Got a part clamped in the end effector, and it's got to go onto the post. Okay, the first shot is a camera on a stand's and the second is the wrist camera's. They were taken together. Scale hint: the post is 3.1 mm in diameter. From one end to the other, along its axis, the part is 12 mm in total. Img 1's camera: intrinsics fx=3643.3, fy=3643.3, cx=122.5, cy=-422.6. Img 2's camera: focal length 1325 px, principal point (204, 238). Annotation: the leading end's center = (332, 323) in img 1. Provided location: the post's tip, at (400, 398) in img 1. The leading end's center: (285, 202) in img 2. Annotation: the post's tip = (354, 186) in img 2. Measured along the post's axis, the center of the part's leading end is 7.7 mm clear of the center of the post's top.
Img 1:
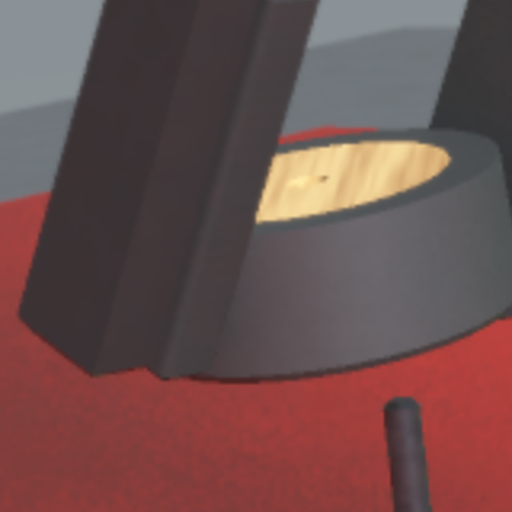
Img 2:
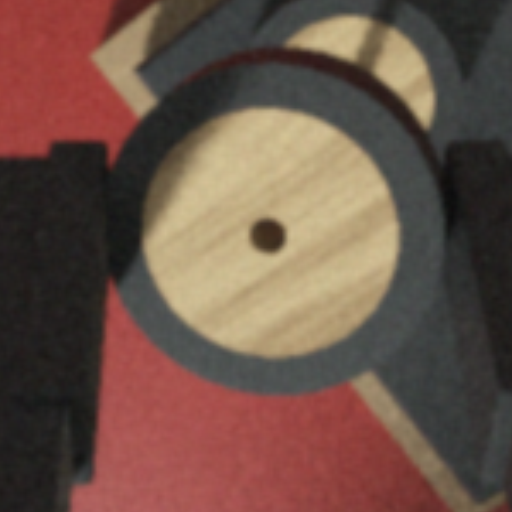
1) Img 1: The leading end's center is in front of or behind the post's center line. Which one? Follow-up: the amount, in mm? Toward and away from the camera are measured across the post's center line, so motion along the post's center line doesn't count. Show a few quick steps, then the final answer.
Img 1: leading end at (332, 323), post at (400, 398)
Img 2: leading end at (285, 202), post at (354, 186)
Let g be the gap along the axis, d the offset away from img 1's camera, and s the offset to the right in img 1
s ≈ -4.9 mm
In img 1 it looks 6.4 mm out along the axis: 0.98 g + 0.21 d = 6.4
In img 2 it looks -6.9 mm across the axis (right is positive): 0.8 d + 0.6 s = -6.9
Solving: g = 7.6 mm, d = -5.0 mm
Final answer: In front, 5.0 mm
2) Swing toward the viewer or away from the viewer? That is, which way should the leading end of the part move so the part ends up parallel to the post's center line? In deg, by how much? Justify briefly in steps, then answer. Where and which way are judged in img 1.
Leading end at (332, 323)
10 mm back along its center line: (310, 203)
If it were straight, that would be at (318, 200)
The difference has a component of 1.4 px toward the viewer
At about 1.94 px/mm, that's 1.4 / 1.94 = 0.7 mm
Its tail end leans asin(0.7 / 10) = 4° that way, so its leading end points away from the viewer
Final answer: Toward, 4°
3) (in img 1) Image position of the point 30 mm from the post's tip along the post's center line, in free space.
(361, 35)
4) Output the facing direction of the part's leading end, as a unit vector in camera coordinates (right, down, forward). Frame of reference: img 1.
[0.18, 0.98, 0.05]
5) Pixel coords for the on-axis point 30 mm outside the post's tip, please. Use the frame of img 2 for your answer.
(361, 275)
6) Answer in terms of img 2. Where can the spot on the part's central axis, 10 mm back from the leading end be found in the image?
(271, 230)
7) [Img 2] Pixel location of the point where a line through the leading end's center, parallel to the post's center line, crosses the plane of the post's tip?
(287, 184)
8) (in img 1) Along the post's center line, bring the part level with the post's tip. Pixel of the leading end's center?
(342, 417)
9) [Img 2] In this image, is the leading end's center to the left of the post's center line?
Yes
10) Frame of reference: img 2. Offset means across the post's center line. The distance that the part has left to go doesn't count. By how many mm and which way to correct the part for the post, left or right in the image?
7.0 mm right
